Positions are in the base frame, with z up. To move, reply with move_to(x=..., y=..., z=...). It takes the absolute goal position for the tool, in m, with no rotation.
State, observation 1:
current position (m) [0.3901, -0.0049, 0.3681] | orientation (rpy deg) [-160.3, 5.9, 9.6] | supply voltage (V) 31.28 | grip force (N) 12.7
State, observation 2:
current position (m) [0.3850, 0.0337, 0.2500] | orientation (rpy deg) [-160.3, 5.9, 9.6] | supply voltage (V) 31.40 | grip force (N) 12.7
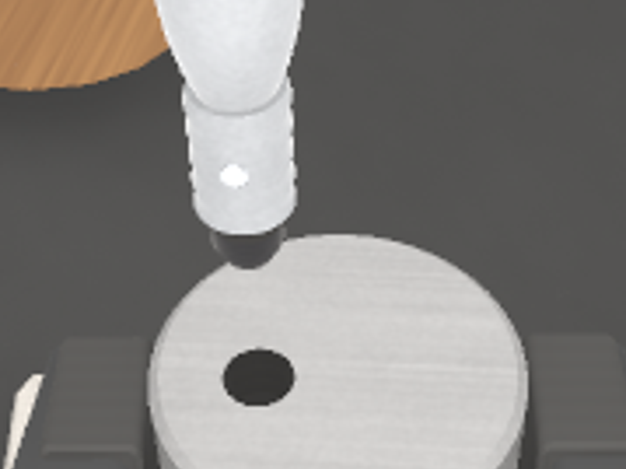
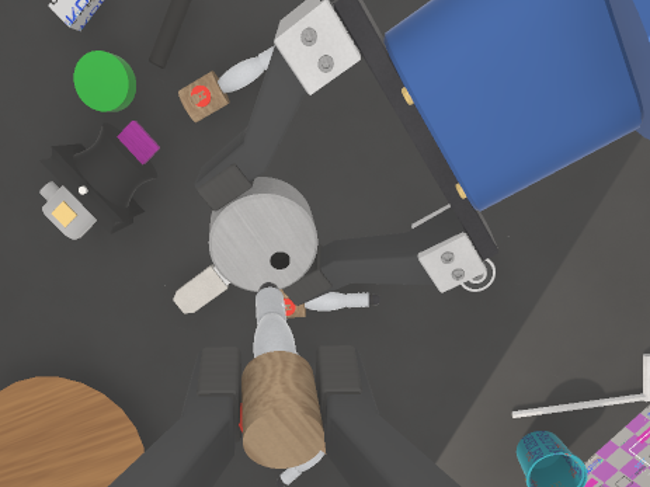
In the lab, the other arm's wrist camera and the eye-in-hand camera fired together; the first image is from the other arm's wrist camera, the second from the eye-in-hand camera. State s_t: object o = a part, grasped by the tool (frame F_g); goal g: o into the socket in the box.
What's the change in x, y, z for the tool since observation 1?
[-0.0051, 0.0386, -0.1181]

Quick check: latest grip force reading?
12.7 N

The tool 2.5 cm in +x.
move_to(x=0.4100, y=0.0337, z=0.2500)
